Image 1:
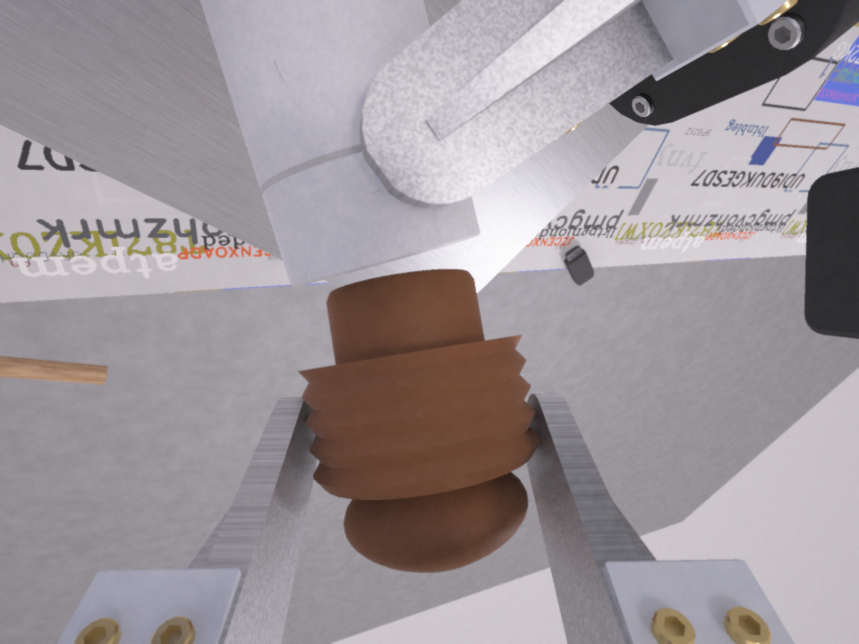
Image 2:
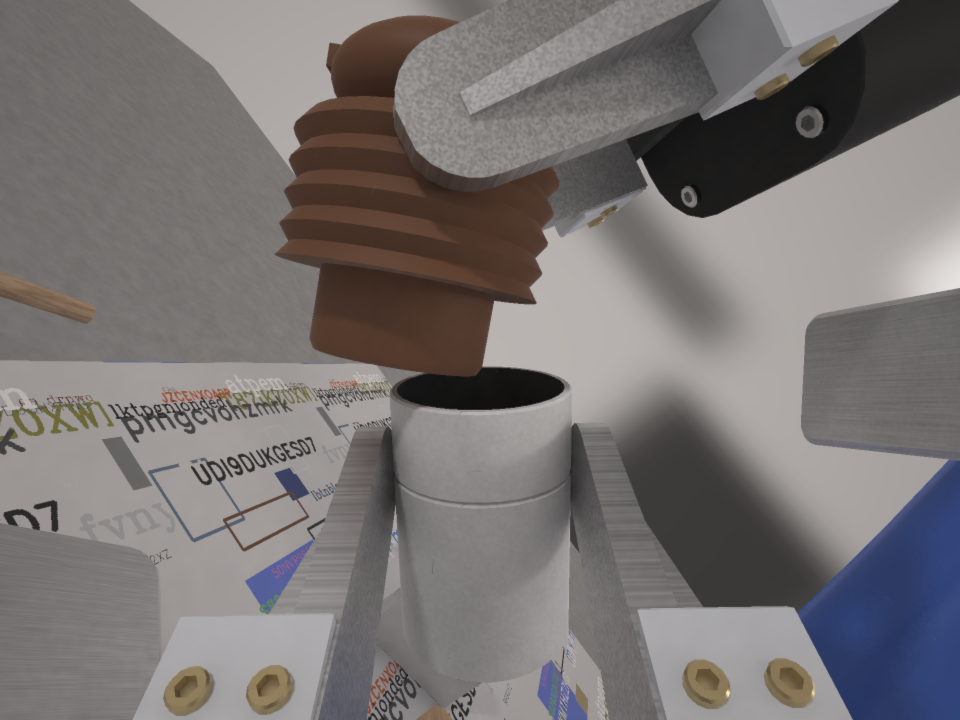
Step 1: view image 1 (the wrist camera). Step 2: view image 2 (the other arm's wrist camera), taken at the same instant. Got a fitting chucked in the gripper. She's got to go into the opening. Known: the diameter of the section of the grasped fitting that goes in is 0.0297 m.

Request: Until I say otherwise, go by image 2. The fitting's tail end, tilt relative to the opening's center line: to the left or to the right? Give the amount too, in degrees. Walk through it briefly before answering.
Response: Tip at [396, 360]
30 mm back along its center line: [425, 185]
If it were straight, that would be at [386, 178]
The difference has a component of 38.0 px to the right
At about 6.08 px/mm, that's 38.0 / 6.08 = 6.2 mm
Its tail end leans asin(6.2 / 30) = 12° that way, so its tip points to the left
So: 12 degrees right
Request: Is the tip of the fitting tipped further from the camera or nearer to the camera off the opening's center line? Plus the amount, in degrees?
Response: 7 degrees nearer
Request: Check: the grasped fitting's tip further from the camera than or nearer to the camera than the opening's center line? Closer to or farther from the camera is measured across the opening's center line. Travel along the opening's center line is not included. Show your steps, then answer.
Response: Image 2: tip at [396, 360], opening at [480, 385]
Image 1: tip at [399, 285], opening at [386, 260]
Let g be the gap along the axis, d the offset away from image 2's camera, and s the offset to the right in image 2
s ≈ -14.6 mm
In image 2 it looks 4.7 mm out along the axis: 0.97 g + 0.25 d + 0.02 s = 4.7
In image 1 it looks 1.2 mm across the axis (right is positive): -1.0 d + 0.05 s = 1.2
Solving: g = 5.6 mm, d = -1.9 mm
So: Nearer
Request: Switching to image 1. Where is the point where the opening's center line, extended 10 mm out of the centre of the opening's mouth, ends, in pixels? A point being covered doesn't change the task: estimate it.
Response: [402, 317]
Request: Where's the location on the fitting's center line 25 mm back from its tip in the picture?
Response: [419, 409]
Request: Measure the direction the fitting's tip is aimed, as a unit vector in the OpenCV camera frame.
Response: [-0.16, -0.99, 0.05]
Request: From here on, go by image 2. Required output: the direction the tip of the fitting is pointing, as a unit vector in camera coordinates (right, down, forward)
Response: [-0.18, 0.98, 0.07]
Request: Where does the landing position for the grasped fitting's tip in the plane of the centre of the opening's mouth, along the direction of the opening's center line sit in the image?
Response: [398, 391]
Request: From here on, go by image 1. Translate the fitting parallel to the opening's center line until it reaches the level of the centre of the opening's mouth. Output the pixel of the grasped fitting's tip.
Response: [392, 257]
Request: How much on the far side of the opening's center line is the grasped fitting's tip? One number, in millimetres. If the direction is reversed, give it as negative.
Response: +14.7
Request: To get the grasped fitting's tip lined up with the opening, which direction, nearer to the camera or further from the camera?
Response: Nearer
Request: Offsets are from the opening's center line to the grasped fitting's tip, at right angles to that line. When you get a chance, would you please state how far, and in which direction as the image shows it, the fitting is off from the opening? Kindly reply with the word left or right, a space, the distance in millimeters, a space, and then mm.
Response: right 1.1 mm
